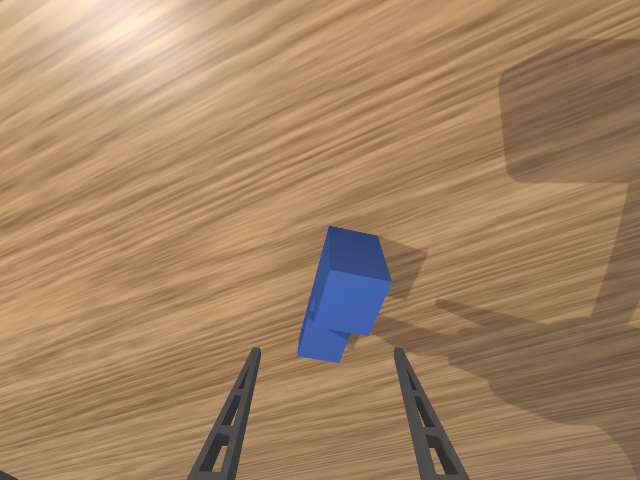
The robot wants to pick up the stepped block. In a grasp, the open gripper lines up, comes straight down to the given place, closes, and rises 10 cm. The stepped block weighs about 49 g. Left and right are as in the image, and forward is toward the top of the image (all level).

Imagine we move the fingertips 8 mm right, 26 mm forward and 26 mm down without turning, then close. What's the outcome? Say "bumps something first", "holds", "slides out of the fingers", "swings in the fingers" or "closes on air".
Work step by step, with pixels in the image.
Open fingertips: [282, 269] and [407, 268]
Their height above the table: 24 mm
Way in: clear.
The fingers overlap it by 16 mm from their tips.
Width at the pads: 27 mm
Once gripped, the pads press on it about 10° from head-on.
Weight: about 49 g
Center of mass: [339, 296], 24 mm horizontally from the middle of where it's gripped
The pads can hold that.
Answer: holds

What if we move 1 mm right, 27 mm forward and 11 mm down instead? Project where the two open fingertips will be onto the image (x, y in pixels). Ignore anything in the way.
[261, 285] and [398, 285]

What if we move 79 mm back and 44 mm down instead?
[283, 377] and [367, 377]

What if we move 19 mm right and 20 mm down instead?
[307, 318] and [425, 318]

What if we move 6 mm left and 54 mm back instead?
[259, 420] and [369, 421]
